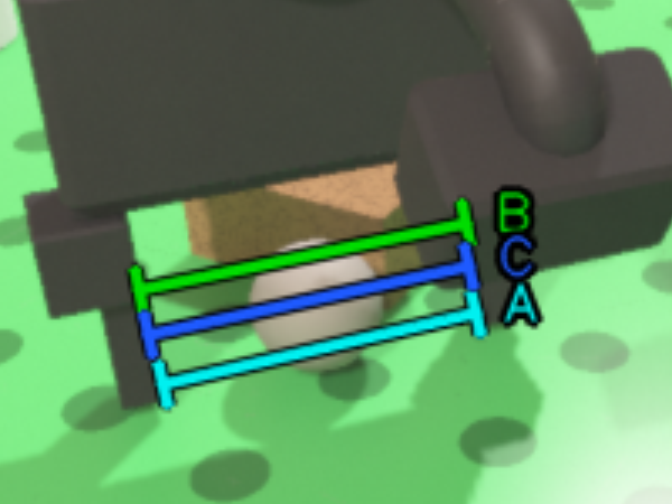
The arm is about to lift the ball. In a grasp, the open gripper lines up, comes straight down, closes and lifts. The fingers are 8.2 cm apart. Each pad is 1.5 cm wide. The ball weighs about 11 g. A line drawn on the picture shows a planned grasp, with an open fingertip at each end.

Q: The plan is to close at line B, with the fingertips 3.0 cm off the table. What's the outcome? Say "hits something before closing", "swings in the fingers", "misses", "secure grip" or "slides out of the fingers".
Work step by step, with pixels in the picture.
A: Open fingertips: (139, 290) and (466, 223)
Way in: clear.
The fingers overlap it by 0.3 cm from their tips.
They meet a corner or a slope.
That's too steep for friction to hold.
Answer: slides out of the fingers
